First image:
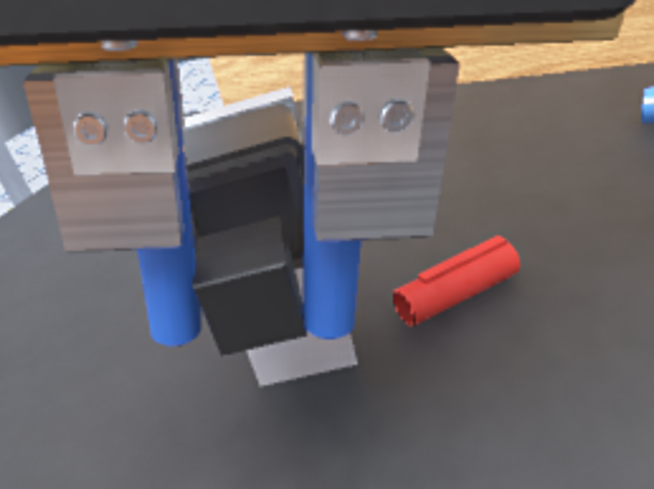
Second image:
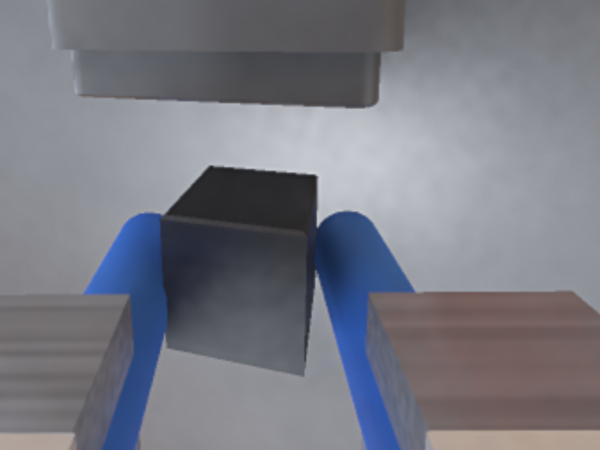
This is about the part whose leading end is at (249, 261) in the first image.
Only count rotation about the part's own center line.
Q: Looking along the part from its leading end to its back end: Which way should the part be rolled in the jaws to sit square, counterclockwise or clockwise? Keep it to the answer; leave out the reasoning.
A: counterclockwise
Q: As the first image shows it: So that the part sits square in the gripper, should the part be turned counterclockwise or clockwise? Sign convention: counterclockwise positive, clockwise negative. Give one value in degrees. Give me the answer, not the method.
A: -14.0
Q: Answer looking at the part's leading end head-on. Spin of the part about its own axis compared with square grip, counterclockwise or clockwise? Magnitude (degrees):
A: 14.0 deg clockwise
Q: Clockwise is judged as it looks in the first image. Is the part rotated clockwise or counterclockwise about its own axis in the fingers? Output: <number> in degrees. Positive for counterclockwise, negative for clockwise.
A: 14.0
